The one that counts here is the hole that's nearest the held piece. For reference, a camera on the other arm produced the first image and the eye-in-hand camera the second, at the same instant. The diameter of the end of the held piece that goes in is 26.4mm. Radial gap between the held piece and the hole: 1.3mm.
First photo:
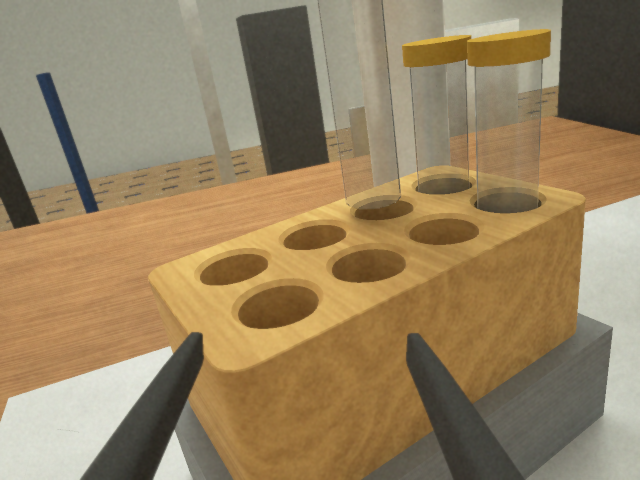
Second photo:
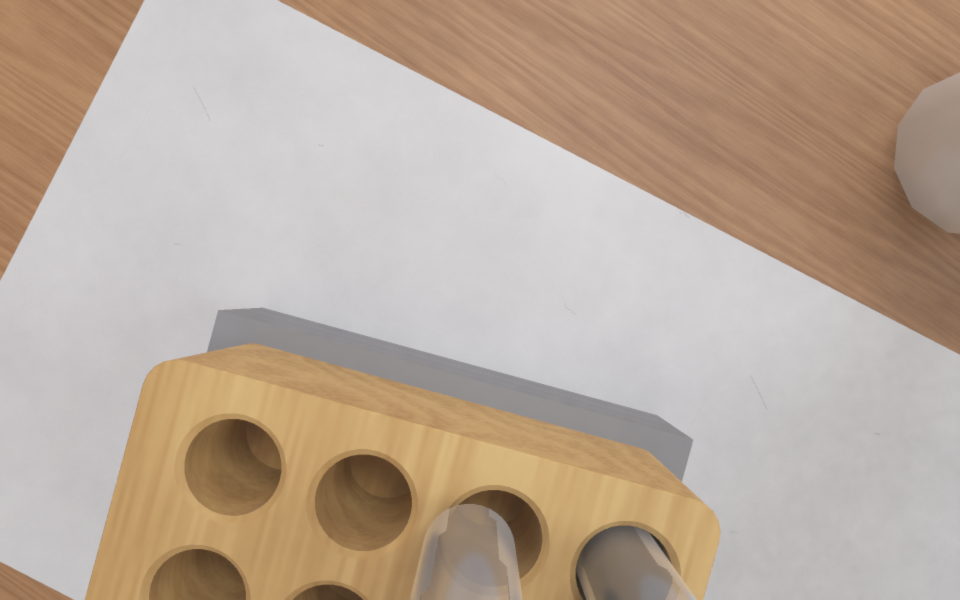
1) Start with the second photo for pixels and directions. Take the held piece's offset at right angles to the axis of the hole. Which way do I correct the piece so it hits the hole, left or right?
right
